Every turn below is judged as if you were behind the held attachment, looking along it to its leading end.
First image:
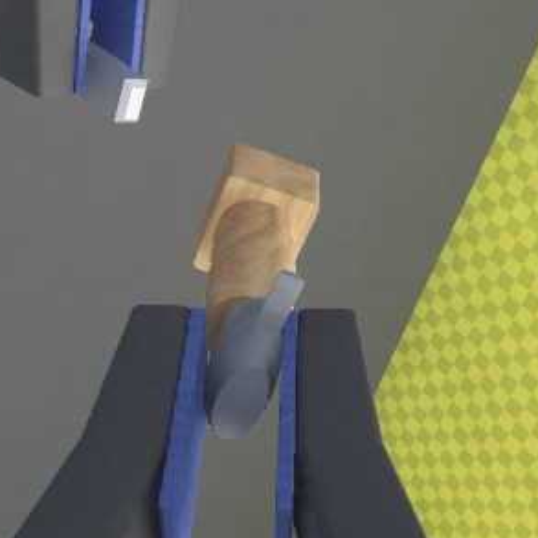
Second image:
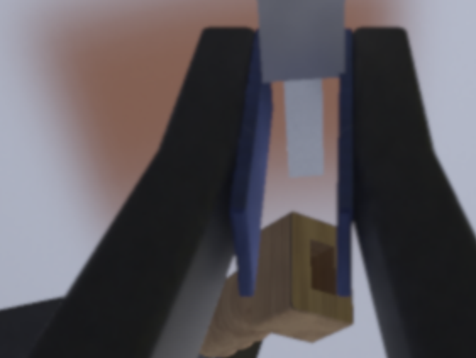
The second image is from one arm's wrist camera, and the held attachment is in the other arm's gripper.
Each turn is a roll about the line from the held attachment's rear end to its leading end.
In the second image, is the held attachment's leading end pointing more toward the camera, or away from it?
Toward
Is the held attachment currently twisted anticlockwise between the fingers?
No
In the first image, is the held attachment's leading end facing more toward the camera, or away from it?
Away
